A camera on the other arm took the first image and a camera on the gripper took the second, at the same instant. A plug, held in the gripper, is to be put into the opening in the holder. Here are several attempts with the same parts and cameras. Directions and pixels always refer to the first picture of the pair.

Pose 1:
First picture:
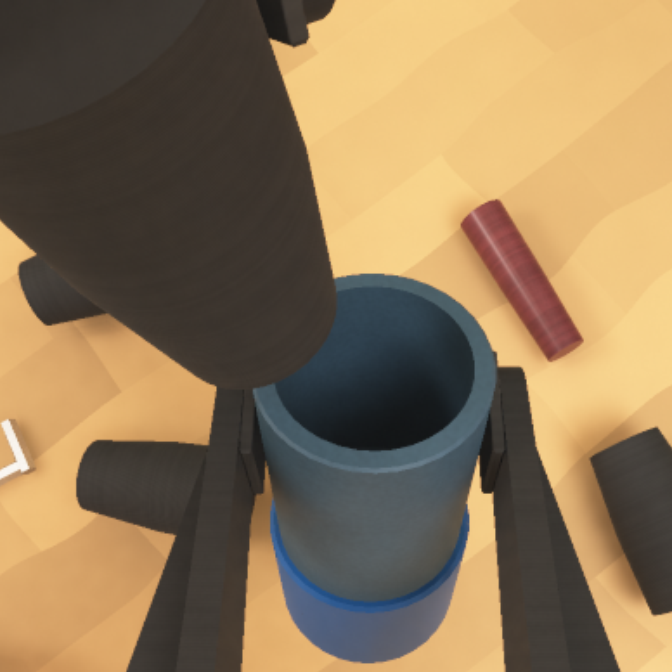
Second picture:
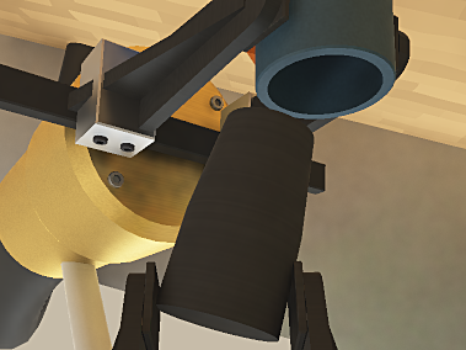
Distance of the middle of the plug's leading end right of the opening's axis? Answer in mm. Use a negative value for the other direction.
-13.0

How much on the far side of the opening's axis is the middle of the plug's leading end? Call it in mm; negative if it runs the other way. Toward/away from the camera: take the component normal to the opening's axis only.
-1.2

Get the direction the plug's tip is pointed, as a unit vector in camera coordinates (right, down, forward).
[0.19, 0.39, 0.90]

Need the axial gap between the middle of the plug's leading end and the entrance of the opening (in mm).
12.4 mm

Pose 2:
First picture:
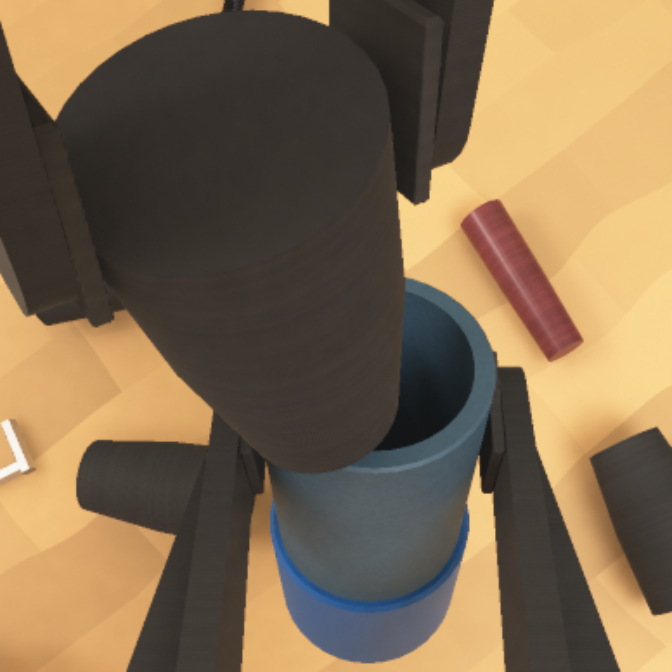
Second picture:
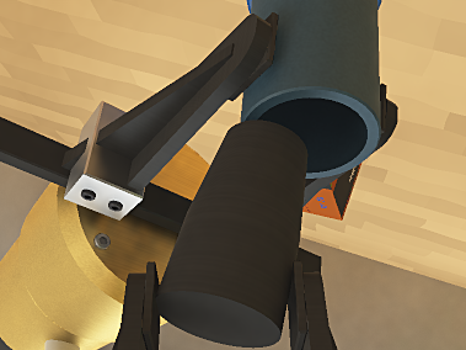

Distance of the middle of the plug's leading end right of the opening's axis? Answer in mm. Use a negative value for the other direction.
-6.5

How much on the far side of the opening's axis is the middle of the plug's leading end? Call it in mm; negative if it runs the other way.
-6.3

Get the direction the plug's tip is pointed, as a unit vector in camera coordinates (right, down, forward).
[0.12, 0.45, 0.89]

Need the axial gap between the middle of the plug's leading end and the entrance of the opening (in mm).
2.0 mm

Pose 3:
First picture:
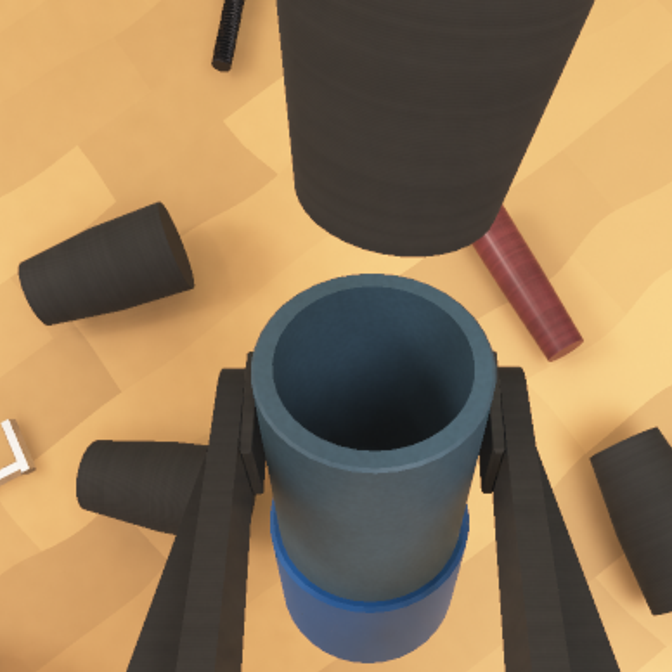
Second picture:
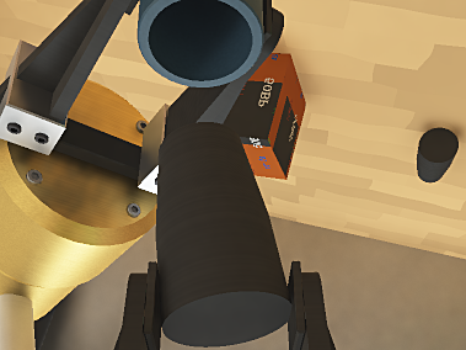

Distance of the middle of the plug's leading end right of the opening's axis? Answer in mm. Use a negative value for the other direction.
+1.7

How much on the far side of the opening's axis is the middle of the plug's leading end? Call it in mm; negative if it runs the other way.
-2.0

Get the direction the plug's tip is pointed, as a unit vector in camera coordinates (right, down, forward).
[-0.12, 0.62, 0.78]

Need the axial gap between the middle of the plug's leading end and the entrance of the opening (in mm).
29.0 mm

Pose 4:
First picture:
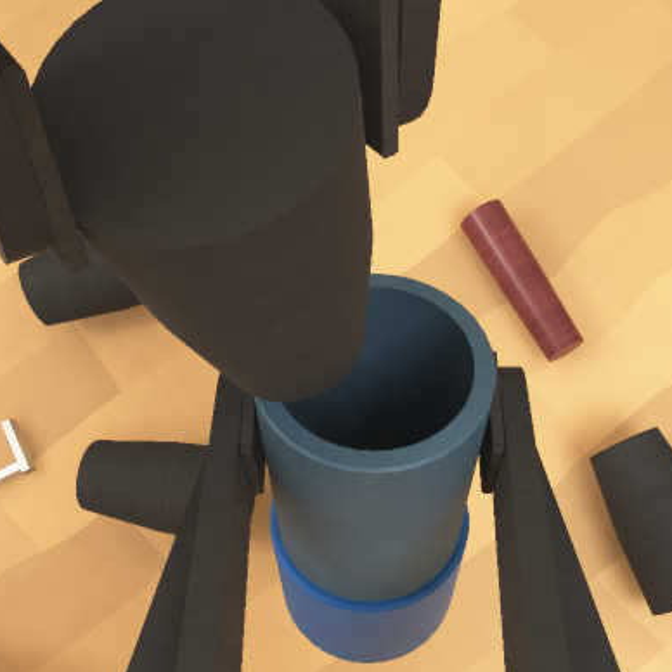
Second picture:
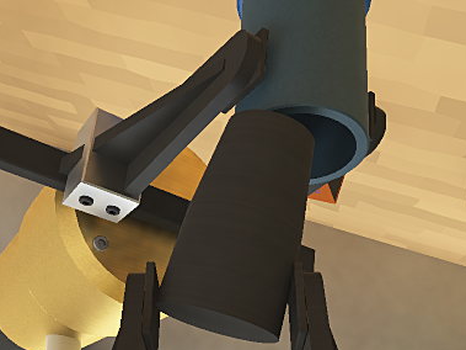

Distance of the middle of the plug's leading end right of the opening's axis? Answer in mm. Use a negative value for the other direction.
-9.8

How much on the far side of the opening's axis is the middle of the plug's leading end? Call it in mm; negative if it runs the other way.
+3.6

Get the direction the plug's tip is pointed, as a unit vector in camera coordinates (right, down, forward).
[0.07, 0.32, 0.95]

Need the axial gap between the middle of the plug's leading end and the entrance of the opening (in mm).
2.5 mm
